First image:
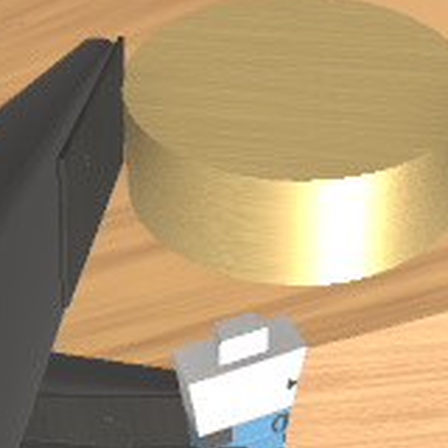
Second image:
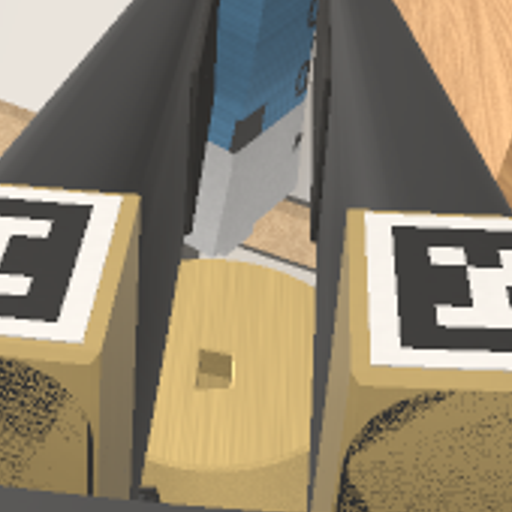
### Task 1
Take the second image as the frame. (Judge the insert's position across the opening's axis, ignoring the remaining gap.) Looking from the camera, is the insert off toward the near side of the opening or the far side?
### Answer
Near side
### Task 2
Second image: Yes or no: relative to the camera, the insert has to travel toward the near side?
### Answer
No
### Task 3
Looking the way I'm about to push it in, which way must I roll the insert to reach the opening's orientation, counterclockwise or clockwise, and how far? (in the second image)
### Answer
Counterclockwise, 33°.
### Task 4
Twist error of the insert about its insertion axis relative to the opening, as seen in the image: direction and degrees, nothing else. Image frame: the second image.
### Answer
clockwise 33°
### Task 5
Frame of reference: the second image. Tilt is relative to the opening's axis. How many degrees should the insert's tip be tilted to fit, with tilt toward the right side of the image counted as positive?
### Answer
6°
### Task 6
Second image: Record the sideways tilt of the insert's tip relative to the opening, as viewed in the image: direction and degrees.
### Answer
Left, 6°
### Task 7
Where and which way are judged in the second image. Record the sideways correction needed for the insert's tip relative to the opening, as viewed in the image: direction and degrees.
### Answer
Right, 6°
